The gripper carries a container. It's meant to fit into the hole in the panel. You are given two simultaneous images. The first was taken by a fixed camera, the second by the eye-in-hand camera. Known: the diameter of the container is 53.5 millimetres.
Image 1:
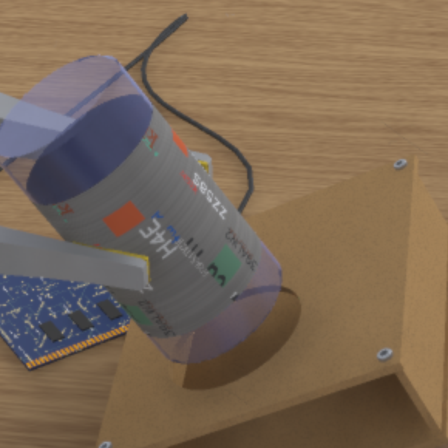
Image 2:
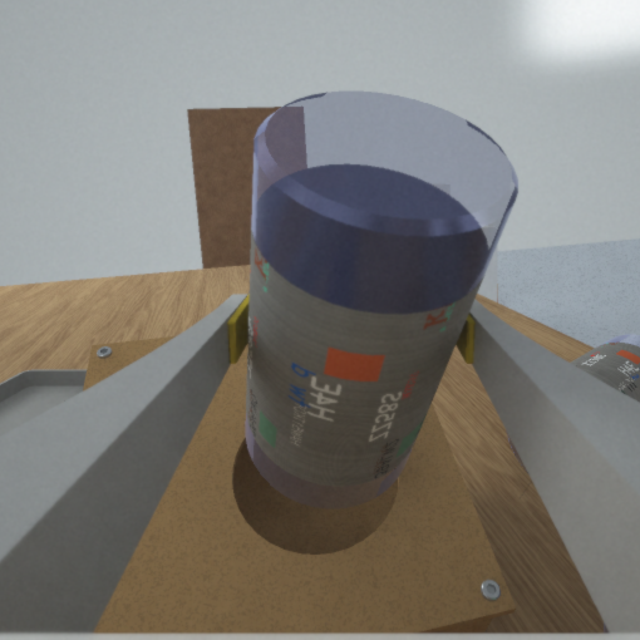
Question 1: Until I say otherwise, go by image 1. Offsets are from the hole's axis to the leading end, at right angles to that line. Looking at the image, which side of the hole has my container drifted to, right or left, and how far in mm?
Right, 1.8 mm
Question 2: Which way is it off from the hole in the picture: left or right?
Right
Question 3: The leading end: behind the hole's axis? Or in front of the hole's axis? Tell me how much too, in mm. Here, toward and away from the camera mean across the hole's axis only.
in front, 5.7 mm
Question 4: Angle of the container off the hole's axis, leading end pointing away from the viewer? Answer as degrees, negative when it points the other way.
1.8
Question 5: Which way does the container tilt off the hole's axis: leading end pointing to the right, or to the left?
right
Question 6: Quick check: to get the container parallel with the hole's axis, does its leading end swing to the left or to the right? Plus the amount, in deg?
left, 5.2°
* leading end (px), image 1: (222, 310)
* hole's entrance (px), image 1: (233, 336)
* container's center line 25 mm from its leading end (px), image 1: (183, 263)
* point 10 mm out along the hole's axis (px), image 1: (220, 316)
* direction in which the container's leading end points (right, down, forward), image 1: [0.59, 0.71, 0.39]
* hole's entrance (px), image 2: (316, 468)
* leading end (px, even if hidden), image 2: (328, 429)
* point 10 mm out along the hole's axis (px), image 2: (317, 451)
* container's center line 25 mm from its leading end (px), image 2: (338, 383)
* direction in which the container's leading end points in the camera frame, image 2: [-0.14, 0.75, 0.65]
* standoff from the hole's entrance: 14.8 mm
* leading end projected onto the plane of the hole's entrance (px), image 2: (327, 455)
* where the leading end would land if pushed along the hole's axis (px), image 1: (242, 340)
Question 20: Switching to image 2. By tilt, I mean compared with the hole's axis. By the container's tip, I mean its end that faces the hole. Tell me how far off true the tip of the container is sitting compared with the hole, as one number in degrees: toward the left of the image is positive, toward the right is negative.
4.7°
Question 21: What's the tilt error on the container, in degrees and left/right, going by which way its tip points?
4.7° left
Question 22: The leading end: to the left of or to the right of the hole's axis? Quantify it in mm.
right, 3.3 mm
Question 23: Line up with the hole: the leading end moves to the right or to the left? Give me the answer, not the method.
left
